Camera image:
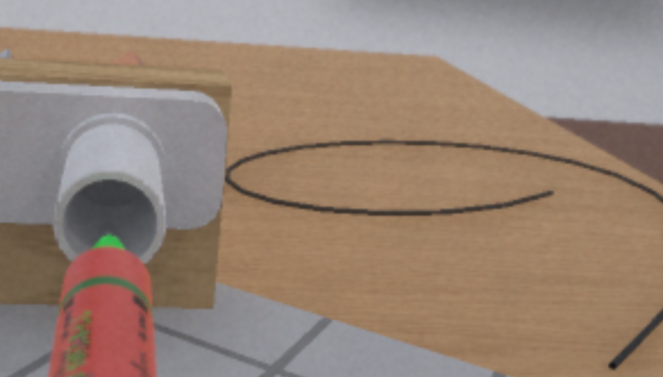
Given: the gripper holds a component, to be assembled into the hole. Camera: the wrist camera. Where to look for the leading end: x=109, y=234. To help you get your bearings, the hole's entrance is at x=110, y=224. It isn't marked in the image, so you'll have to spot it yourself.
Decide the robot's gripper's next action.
It's lined up and straight, so slide it straight in.

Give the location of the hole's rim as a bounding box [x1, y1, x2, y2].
[62, 179, 157, 267]

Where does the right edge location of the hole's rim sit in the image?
x=157, y=226

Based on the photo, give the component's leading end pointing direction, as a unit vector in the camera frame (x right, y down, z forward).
[-0.08, -0.30, 0.95]

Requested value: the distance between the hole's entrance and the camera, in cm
20.0 cm

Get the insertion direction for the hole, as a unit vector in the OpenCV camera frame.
[-0.08, -0.30, 0.95]

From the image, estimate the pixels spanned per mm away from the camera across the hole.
3.9

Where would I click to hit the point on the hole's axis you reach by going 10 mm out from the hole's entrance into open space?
x=109, y=240

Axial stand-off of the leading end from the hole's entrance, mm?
6.6 mm

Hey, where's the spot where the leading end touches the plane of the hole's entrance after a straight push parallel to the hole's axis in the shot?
x=110, y=224

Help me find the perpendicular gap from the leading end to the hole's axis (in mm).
0.0 mm
